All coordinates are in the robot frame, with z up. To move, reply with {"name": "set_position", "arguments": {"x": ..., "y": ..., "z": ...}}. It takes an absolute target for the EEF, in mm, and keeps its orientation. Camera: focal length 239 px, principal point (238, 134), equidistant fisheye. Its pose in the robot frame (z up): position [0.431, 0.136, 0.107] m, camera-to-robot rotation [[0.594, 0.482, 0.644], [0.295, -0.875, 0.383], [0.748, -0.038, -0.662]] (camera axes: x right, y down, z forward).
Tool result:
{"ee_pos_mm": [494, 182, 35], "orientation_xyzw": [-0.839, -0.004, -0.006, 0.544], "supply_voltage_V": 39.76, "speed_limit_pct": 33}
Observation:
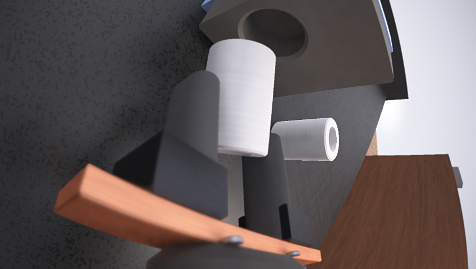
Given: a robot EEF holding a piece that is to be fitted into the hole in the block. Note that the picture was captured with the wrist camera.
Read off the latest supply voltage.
39.76 V

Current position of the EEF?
[494, 182, 35]

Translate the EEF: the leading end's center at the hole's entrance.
{"name": "set_position", "arguments": {"x": 499, "y": 197, "z": 45}}
